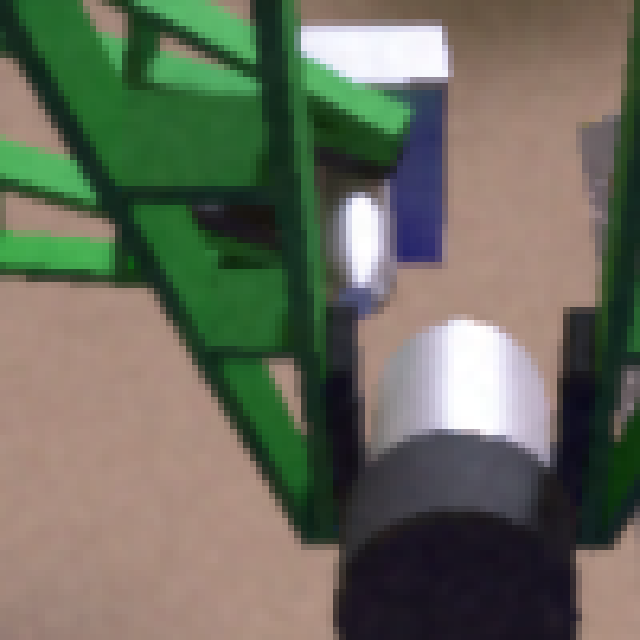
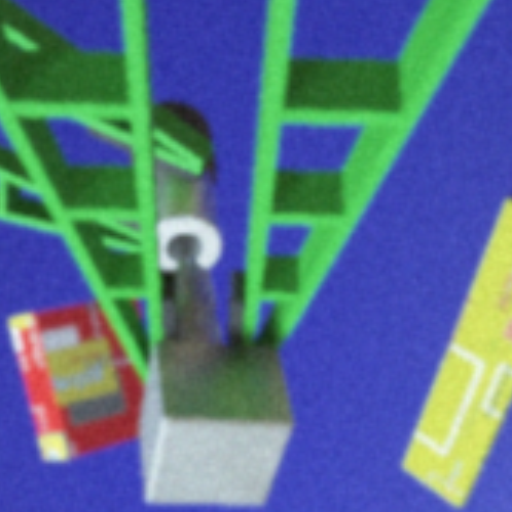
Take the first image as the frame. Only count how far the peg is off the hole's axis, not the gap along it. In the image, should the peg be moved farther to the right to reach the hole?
Yes
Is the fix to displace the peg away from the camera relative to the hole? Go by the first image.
Yes
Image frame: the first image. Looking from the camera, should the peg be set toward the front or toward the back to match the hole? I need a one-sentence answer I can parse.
It should be set toward the back.
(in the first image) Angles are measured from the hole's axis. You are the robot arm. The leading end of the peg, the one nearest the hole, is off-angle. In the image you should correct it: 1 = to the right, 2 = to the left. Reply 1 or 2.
2
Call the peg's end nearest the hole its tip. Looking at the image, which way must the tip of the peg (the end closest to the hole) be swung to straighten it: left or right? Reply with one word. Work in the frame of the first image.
left
